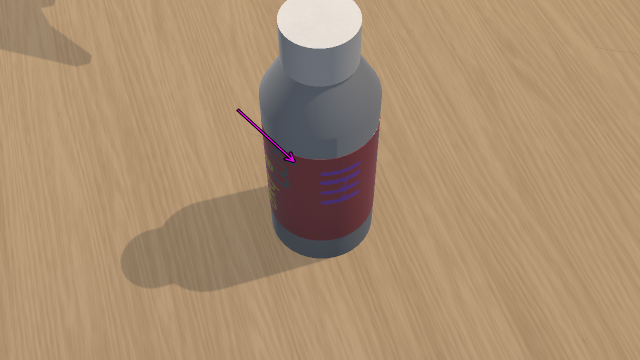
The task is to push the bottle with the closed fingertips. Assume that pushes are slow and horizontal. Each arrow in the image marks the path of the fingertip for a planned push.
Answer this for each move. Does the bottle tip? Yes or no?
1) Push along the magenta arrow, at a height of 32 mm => No
